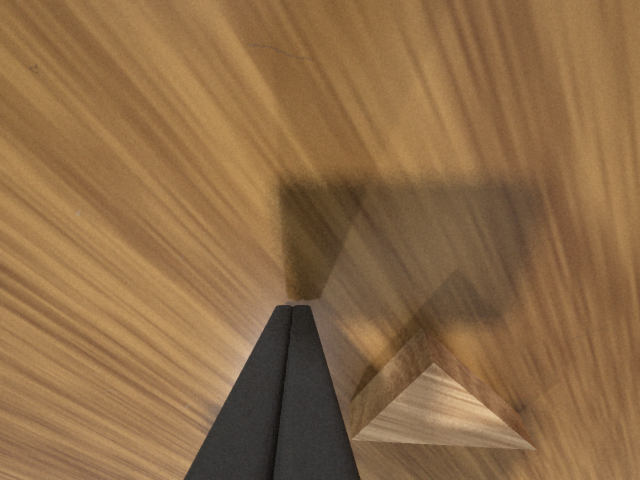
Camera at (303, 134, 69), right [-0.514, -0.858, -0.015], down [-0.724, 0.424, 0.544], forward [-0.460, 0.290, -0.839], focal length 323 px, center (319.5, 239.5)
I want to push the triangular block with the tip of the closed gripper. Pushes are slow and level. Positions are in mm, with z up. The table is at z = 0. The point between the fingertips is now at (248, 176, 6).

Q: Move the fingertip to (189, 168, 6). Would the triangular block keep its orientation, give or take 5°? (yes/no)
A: no

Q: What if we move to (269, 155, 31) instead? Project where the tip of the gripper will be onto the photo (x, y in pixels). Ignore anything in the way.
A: (319, 314)
